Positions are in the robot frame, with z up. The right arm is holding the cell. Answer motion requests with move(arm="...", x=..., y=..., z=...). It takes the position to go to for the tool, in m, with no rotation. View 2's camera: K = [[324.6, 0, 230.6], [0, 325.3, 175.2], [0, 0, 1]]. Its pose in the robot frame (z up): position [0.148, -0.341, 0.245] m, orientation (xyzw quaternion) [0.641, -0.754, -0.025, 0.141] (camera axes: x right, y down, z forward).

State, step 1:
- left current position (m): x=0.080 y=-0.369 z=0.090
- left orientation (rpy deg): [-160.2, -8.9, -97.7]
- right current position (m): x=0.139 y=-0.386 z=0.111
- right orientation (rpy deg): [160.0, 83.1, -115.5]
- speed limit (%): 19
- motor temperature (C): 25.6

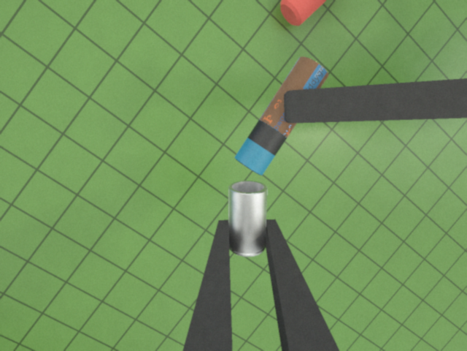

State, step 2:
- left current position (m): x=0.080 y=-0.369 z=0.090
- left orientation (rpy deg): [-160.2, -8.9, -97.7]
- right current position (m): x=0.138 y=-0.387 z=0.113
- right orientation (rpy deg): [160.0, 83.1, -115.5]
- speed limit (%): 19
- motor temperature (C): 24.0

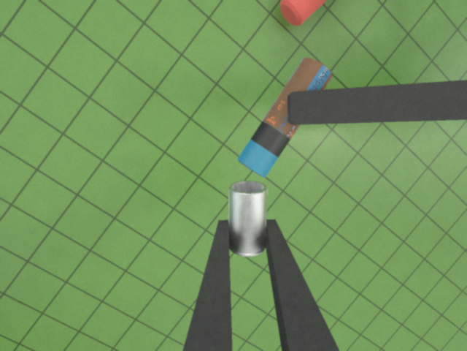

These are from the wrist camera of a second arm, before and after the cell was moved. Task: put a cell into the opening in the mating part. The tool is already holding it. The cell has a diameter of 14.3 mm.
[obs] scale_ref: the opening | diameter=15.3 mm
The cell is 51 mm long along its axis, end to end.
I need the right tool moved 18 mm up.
move(arm="right", x=0.138, y=-0.387, z=0.131)
